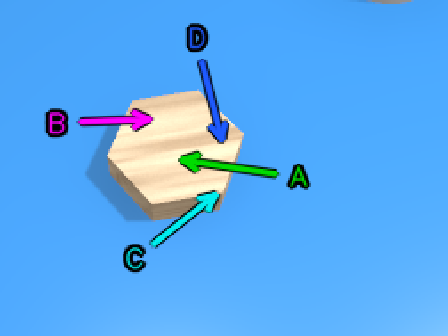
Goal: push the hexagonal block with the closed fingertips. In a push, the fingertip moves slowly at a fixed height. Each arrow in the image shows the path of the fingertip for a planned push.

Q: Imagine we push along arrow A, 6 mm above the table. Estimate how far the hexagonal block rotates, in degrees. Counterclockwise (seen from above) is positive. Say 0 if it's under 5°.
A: 0
